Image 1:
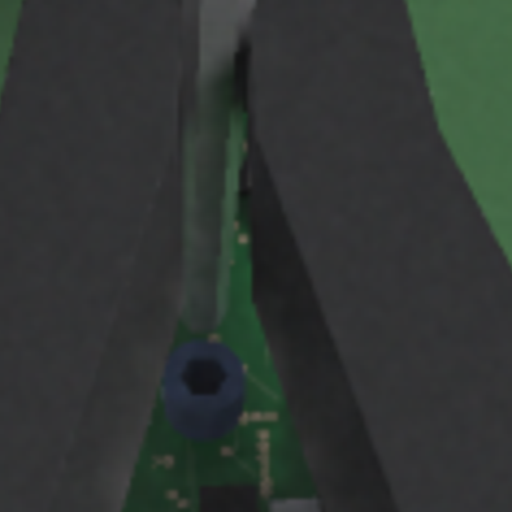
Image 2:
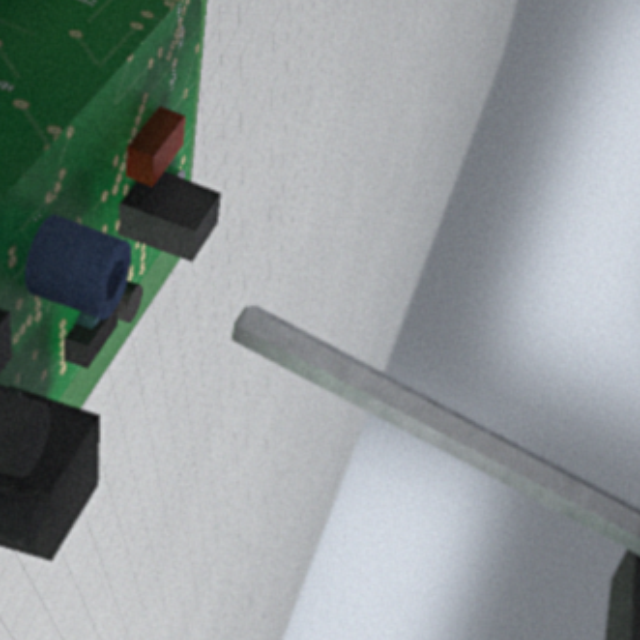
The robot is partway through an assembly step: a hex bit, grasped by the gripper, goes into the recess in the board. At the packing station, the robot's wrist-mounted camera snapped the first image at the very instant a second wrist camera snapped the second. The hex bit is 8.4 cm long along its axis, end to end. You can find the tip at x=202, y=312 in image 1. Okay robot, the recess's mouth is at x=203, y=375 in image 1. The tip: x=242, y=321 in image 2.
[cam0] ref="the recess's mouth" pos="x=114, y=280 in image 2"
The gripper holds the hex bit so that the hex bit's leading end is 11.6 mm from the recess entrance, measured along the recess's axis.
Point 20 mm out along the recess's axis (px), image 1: x=202, y=271
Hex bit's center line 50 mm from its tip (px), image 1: x=213, y=88
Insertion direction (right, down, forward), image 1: [-0.01, 0.59, 0.81]
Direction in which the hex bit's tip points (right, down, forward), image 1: [-0.04, 0.41, 0.91]
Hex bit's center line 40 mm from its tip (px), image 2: x=605, y=514
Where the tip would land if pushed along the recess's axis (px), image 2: x=117, y=276
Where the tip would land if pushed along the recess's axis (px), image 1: x=203, y=371

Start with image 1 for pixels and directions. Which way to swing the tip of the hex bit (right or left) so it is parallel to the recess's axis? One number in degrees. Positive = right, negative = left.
1.1

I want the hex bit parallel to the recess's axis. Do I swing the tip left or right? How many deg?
Right, 1.1°

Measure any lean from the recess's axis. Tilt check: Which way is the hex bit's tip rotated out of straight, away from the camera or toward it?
The tip is rotated 11.7° away from the camera.

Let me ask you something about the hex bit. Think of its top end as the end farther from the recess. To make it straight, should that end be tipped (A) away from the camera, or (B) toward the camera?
A

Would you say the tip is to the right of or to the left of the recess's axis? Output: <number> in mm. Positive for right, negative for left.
-0.1

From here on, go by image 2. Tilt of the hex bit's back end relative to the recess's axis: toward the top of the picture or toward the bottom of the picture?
Down
